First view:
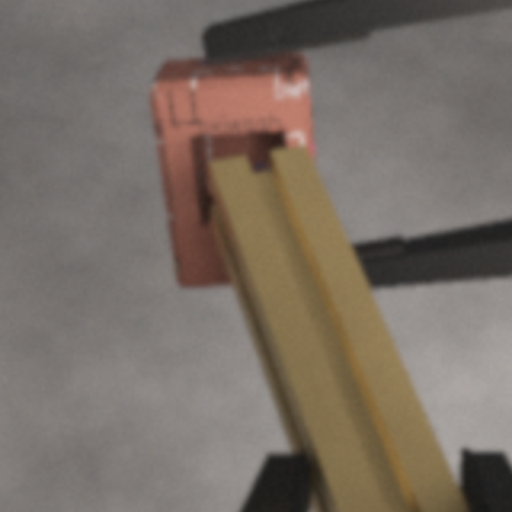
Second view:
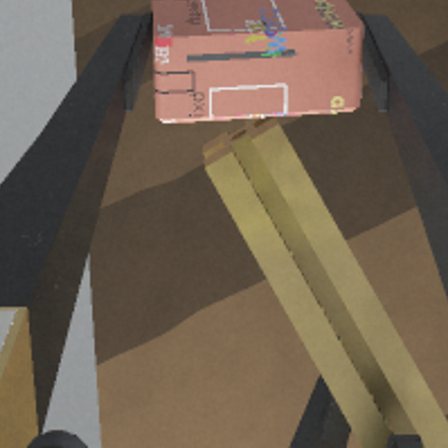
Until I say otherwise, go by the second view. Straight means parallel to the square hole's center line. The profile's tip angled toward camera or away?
away
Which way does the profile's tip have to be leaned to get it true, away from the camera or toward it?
Toward
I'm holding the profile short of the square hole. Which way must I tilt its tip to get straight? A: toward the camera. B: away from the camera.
A
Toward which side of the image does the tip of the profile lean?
Left
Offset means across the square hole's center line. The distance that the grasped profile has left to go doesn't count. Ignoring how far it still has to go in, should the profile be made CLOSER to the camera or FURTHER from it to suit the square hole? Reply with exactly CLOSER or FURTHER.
FURTHER
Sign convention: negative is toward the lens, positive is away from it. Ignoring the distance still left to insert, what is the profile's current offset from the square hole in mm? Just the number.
-4
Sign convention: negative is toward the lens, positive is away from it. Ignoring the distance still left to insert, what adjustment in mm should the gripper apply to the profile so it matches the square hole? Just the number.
4
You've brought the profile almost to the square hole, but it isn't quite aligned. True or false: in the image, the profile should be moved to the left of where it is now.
False
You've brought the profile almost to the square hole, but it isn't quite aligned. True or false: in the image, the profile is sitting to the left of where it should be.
True
